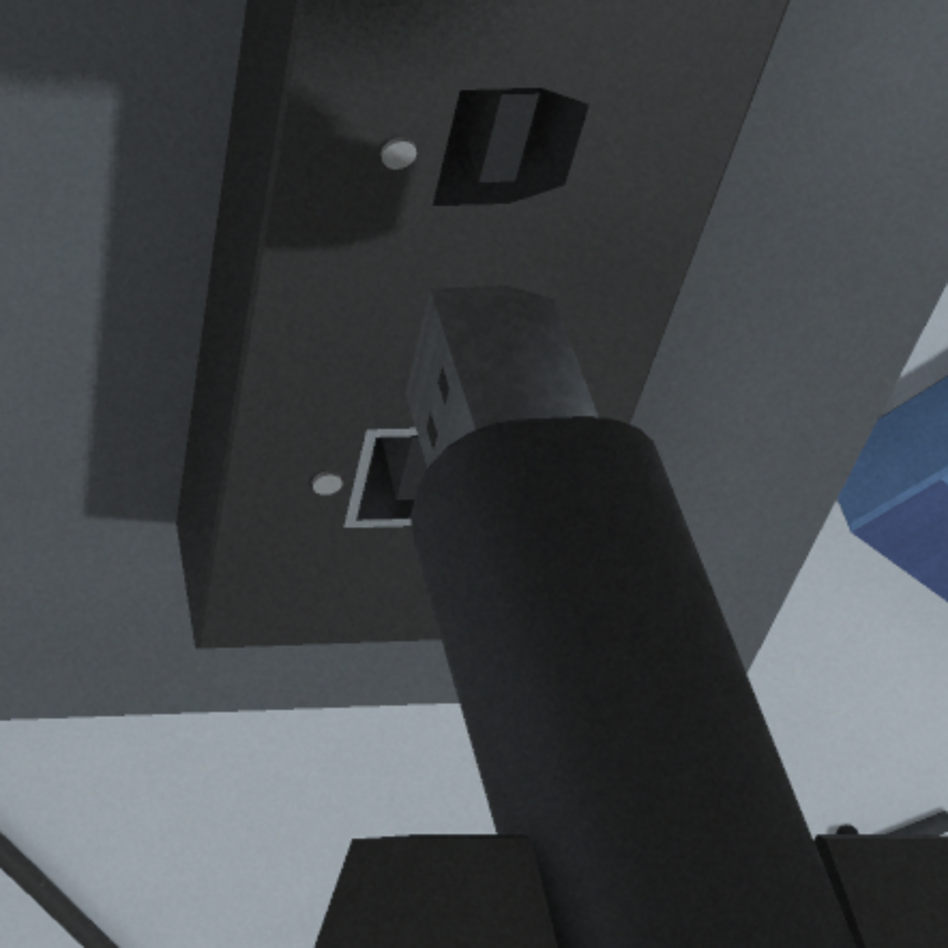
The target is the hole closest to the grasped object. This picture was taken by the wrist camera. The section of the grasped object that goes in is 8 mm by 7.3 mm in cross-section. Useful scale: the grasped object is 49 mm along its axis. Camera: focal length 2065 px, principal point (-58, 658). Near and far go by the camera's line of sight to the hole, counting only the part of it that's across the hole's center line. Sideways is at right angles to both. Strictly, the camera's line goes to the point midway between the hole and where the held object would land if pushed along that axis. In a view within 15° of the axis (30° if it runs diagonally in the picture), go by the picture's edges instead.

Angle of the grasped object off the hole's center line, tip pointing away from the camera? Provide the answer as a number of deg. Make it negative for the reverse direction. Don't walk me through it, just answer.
1.1

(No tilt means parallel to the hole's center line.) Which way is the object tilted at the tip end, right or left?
Left

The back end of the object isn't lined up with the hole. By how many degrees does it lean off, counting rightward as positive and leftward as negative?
+1.8°

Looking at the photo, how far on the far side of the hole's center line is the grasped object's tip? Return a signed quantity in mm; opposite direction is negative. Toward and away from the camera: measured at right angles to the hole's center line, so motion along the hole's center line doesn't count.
3.3
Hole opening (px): (511, 147)
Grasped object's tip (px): (479, 336)
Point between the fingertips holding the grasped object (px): (658, 859)
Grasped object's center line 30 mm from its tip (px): (621, 755)
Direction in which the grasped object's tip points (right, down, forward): [-0.07, -0.77, 0.63]
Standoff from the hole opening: 10.5 mm
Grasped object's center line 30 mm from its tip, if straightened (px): (604, 767)
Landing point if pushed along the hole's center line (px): (443, 215)
